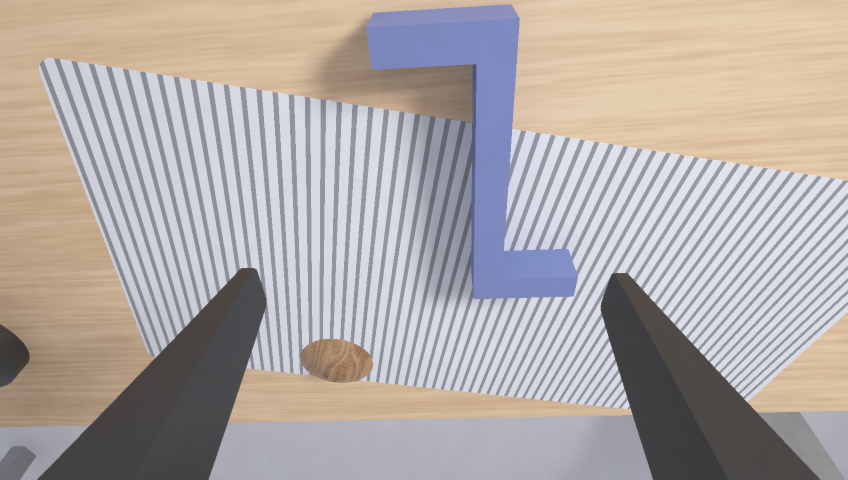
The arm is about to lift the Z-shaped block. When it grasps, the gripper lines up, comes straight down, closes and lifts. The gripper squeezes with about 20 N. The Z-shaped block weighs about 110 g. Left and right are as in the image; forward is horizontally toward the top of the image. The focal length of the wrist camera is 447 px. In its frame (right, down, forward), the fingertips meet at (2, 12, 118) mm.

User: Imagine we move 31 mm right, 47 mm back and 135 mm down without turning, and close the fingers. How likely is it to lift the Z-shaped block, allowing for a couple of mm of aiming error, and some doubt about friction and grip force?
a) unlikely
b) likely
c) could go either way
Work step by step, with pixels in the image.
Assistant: Open fingertips: (407, 175) and (569, 176)
Their height above the table: 12 mm
Way in: clear.
The fingers overlap it by 15 mm from their tips.
Width at the pads: 18 mm
Once gripped, the pads press on it head-on.
Weight: about 110 g
Center of mass: (489, 176), 1 mm horizontally from the middle of where it's gripped
The pads can hold that.
Answer: b

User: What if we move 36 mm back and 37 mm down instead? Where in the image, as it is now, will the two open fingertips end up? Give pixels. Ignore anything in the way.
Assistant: (313, 282) and (552, 286)

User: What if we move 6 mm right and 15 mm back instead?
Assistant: (293, 322) and (612, 327)

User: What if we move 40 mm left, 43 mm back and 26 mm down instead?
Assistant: (203, 315) and (446, 319)

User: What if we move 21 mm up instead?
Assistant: (233, 349) and (633, 356)
